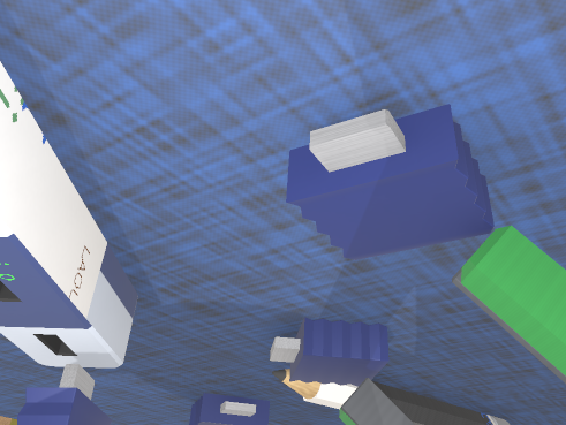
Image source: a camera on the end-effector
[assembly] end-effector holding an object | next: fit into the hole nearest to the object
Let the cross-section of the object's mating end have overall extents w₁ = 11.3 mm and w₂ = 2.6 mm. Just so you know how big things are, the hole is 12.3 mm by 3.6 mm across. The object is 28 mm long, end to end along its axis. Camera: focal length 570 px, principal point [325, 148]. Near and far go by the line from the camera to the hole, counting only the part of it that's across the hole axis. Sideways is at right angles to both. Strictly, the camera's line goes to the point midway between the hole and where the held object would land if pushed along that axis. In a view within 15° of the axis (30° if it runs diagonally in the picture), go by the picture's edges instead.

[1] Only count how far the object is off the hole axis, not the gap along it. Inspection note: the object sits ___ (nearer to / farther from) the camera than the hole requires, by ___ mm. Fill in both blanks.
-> Farther from, 6.5 mm

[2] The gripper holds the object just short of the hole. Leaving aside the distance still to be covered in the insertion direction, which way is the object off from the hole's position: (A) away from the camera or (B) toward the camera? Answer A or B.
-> A

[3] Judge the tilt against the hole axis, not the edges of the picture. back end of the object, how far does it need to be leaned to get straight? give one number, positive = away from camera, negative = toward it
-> +2°

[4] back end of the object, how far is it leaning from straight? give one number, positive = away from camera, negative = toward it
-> -2°

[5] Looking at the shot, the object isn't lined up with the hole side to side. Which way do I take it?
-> Left

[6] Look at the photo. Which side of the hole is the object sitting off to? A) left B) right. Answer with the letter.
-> B
